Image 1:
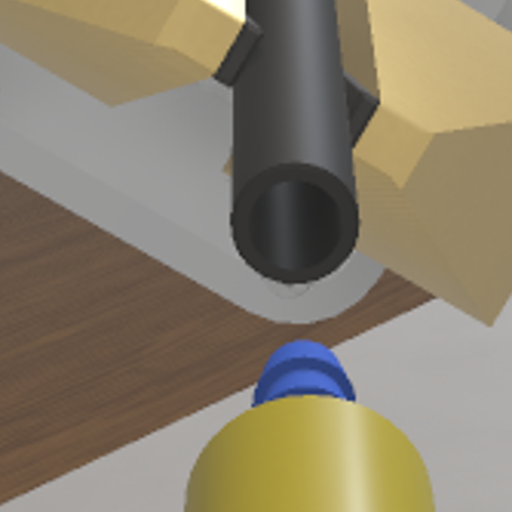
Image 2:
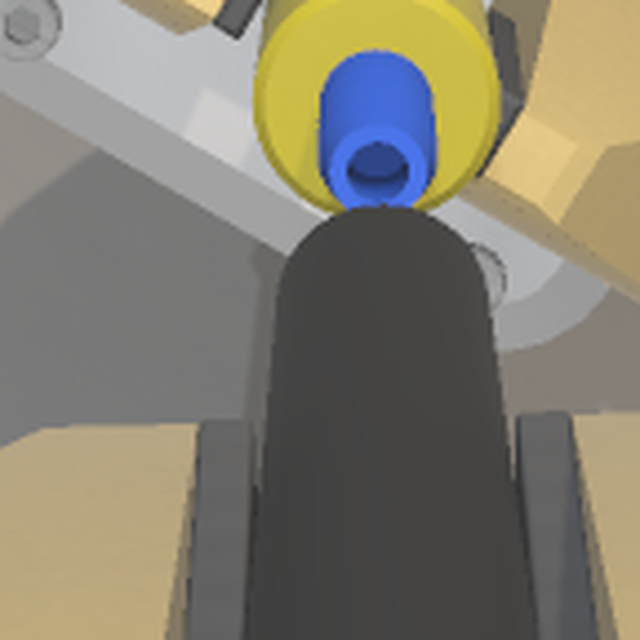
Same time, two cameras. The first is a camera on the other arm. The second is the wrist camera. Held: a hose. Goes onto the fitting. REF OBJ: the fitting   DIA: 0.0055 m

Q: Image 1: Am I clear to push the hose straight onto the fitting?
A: Yes. It's lined up and straight, so slide it straight on.
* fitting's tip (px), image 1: (303, 377)
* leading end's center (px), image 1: (295, 225)
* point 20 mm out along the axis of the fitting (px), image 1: (296, 242)
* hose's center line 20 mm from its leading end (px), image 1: (290, 123)
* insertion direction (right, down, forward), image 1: [0.03, 0.42, -0.91]
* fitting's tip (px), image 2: (378, 172)
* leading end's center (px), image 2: (382, 305)
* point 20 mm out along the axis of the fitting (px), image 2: (381, 284)
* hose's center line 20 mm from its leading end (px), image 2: (386, 461)
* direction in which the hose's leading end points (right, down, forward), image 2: [0.00, -0.24, 0.97]
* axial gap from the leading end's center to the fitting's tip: 23.0 mm
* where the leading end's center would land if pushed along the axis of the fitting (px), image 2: (379, 172)
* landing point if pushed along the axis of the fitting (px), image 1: (302, 377)
